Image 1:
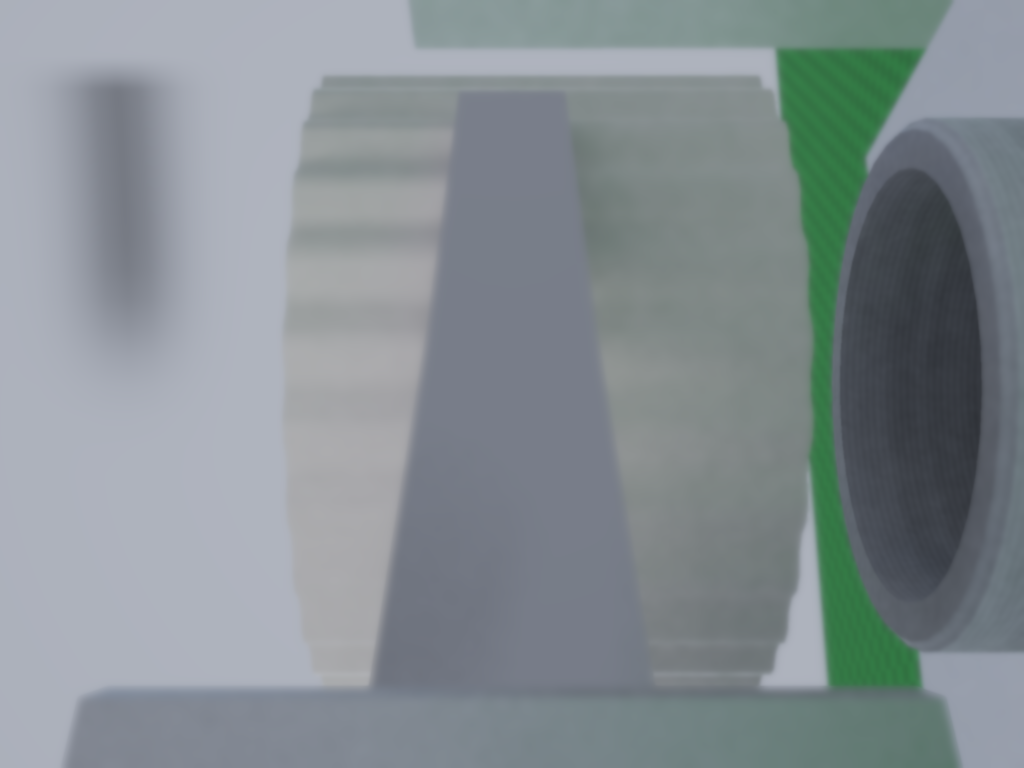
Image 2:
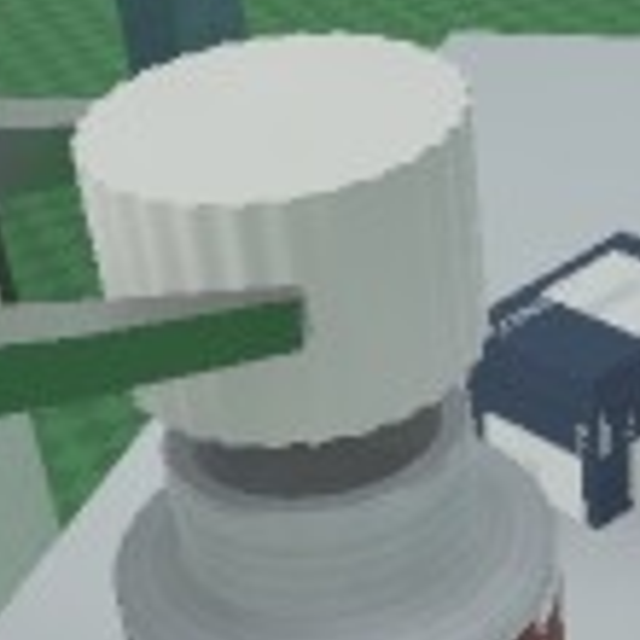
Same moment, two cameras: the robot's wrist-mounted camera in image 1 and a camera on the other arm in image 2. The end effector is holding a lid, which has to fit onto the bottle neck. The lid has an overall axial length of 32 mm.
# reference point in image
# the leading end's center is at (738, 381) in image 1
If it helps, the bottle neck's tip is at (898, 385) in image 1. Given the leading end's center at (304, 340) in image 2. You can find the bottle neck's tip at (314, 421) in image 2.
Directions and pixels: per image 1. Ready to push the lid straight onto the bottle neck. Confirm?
Yes. It's lined up and straight, so guide it straight on.
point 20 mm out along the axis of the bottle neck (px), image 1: (648, 385)
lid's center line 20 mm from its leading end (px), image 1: (488, 381)
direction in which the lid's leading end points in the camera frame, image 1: [1.00, 0.00, 0.00]
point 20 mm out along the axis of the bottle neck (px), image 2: (295, 291)
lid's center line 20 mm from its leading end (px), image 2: (283, 201)
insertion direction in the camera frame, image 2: [0.12, 0.82, 0.57]
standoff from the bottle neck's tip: 12.8 mm
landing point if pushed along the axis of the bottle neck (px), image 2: (317, 421)
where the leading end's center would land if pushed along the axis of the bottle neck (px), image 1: (897, 381)

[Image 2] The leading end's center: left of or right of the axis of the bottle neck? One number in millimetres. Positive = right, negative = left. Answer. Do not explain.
0.3
